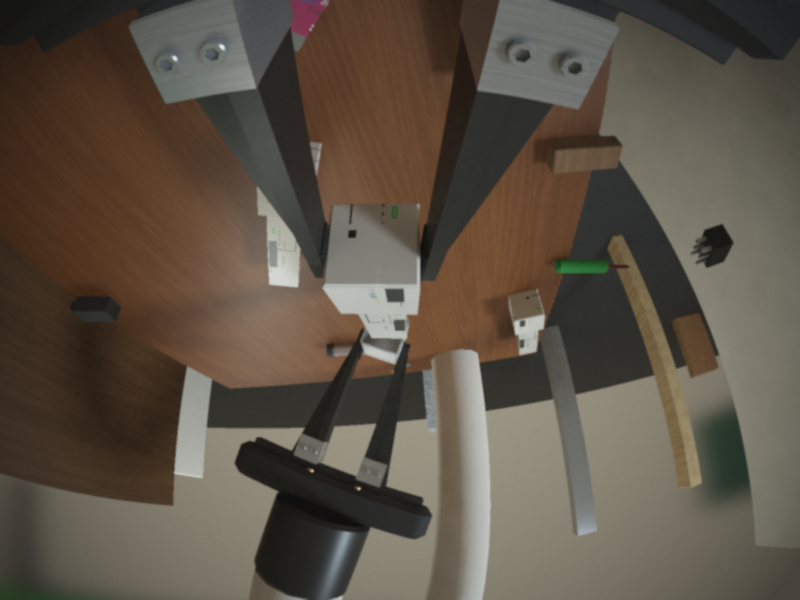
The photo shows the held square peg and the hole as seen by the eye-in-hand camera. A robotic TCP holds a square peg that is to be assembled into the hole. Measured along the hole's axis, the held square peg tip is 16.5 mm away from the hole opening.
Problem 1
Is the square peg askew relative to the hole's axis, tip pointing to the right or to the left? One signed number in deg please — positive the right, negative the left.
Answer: 3
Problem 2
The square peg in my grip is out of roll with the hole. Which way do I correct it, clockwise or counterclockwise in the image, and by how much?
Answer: Clockwise, by 18°.
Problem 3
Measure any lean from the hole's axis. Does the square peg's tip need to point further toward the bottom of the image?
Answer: Yes
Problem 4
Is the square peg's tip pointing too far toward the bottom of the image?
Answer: No
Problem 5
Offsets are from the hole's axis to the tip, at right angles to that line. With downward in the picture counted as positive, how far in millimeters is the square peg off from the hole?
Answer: -2 mm
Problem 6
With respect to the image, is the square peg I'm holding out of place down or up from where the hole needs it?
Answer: up
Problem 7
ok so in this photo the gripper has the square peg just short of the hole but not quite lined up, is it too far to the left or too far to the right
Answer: too far to the right
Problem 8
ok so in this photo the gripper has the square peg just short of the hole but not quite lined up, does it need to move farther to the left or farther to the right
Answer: farther to the left
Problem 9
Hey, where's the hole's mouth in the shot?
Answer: (385, 330)
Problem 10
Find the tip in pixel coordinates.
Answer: (389, 321)
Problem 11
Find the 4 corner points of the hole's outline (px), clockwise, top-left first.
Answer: (374, 309), (408, 320), (396, 353), (362, 341)
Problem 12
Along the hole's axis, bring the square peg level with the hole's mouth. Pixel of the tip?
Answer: (389, 328)
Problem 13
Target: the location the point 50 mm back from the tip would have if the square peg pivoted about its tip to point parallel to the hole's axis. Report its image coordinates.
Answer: (390, 293)
